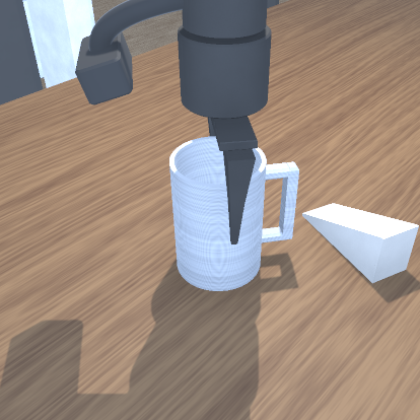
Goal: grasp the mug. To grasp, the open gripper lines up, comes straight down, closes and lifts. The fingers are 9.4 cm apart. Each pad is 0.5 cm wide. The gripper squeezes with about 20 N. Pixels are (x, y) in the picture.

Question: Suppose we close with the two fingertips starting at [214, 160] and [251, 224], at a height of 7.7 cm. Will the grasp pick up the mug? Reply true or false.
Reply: true
